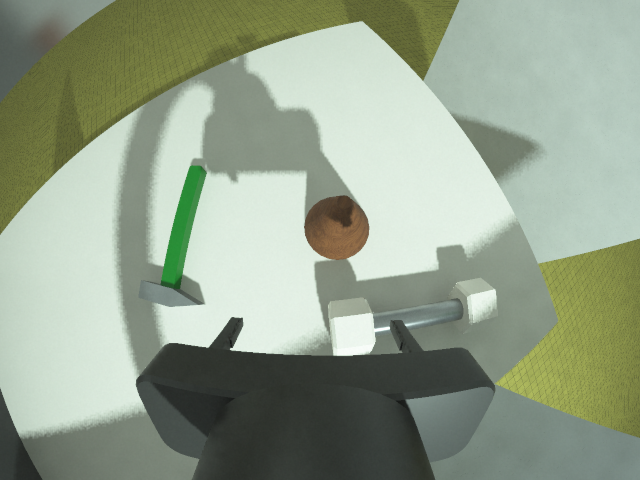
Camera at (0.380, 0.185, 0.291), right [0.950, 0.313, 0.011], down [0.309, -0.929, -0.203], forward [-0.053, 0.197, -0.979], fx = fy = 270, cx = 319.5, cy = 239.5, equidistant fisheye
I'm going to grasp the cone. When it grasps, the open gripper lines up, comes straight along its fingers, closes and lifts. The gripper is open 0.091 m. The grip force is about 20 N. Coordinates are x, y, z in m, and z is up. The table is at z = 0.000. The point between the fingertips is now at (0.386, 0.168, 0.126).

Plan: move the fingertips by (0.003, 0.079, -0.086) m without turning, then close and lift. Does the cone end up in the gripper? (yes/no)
no

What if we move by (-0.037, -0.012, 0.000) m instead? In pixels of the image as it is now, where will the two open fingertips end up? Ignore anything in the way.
(187, 316) and (326, 325)

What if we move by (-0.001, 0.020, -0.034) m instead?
(263, 291) and (385, 293)

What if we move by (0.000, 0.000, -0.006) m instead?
(245, 320) and (387, 322)

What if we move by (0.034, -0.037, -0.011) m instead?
(279, 386) and (413, 383)

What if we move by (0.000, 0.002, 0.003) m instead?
(243, 319) and (392, 321)

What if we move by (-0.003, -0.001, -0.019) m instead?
(246, 319) and (378, 321)

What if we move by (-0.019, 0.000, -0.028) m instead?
(230, 308) and (354, 312)

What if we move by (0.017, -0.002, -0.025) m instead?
(273, 329) and (400, 329)
